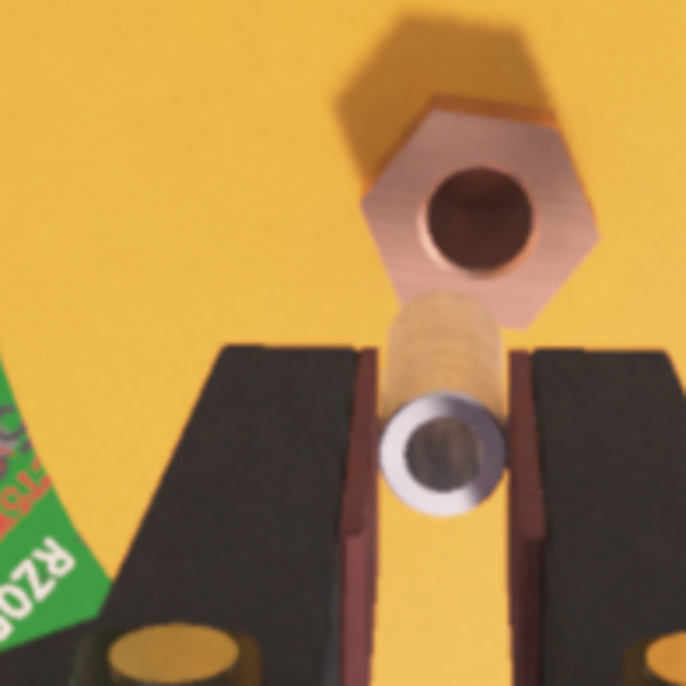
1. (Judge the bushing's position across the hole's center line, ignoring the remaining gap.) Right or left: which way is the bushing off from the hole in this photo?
It's off to the left.
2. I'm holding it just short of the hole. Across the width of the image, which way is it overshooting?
To the left.
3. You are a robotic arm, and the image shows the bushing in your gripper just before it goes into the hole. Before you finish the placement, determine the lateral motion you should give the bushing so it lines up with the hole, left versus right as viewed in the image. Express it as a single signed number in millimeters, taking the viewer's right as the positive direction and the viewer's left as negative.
+2.3 mm
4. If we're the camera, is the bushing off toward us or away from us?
away from us
